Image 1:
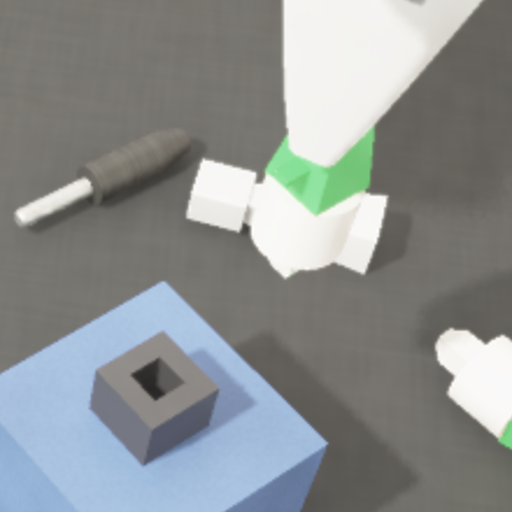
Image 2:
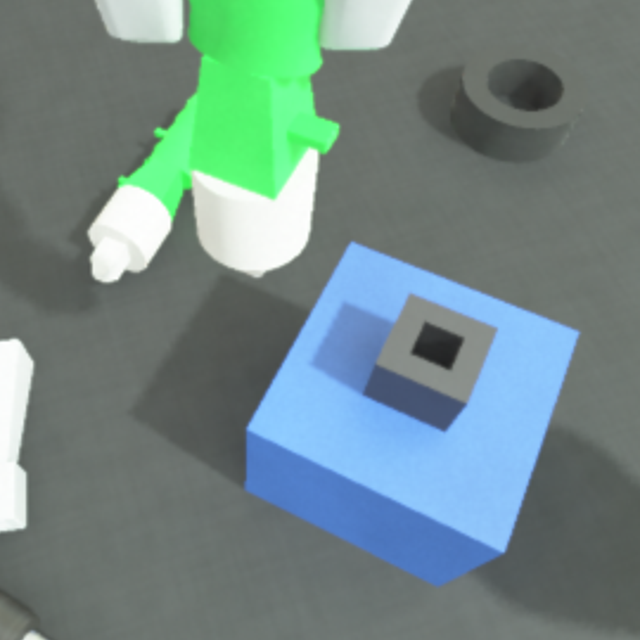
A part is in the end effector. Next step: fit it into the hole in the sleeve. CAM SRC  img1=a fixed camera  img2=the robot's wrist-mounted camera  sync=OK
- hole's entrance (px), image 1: (157, 378)
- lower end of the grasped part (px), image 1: (285, 268)
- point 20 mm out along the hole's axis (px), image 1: (175, 300)
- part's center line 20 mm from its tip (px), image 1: (315, 184)
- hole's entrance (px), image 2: (437, 345)
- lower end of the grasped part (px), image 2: (252, 267)
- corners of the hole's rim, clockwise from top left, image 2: (424, 321), (465, 337), (450, 371), (409, 353)
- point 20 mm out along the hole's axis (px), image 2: (486, 260)
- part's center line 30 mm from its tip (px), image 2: (253, 85)
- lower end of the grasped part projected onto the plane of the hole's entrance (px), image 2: (252, 285)
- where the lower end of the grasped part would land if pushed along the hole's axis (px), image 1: (280, 286)
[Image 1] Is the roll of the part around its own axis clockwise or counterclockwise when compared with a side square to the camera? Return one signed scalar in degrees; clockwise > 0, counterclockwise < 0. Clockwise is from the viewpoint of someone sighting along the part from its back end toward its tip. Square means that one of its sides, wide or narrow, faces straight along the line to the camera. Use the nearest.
33.1
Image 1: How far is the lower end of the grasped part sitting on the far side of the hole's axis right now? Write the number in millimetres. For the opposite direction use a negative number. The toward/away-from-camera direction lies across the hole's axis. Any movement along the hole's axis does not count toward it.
25.2
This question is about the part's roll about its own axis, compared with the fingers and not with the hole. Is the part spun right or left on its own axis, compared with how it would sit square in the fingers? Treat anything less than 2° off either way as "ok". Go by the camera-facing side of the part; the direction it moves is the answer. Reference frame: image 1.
left
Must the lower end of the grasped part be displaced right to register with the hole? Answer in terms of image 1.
no
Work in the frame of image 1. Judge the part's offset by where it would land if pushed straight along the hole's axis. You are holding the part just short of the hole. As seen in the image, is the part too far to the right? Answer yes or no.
Yes
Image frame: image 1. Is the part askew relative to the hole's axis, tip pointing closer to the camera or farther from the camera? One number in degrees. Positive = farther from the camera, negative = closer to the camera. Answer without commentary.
-0.6
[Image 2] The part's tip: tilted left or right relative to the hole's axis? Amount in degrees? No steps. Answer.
right, 1.0°
